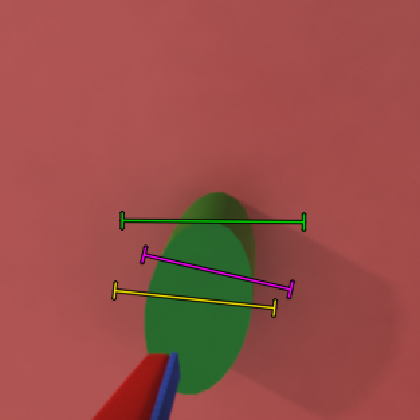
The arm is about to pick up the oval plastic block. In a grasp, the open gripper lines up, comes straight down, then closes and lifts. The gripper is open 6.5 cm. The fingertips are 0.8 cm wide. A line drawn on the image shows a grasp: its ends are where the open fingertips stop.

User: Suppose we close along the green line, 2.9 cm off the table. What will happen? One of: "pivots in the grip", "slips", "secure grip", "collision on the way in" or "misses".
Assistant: slips
